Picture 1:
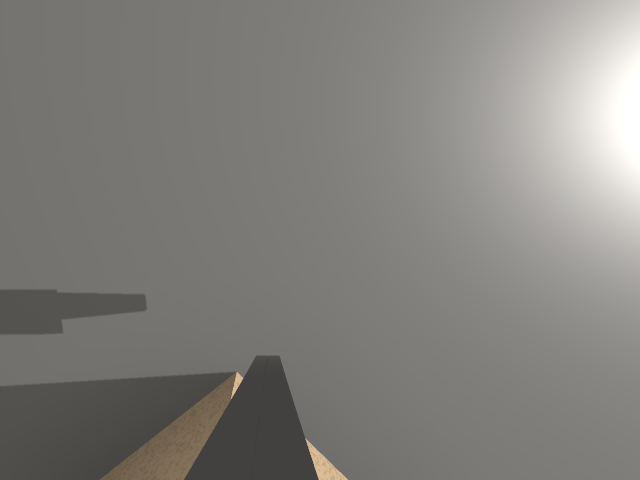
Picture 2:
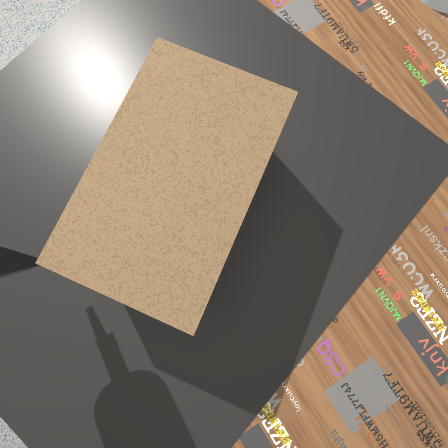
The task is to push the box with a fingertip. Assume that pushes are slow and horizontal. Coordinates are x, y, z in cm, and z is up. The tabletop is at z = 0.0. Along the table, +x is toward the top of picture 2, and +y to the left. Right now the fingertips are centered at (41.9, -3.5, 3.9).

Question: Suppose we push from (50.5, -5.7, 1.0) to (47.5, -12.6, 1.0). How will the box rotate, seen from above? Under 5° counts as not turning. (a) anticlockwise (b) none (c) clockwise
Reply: b
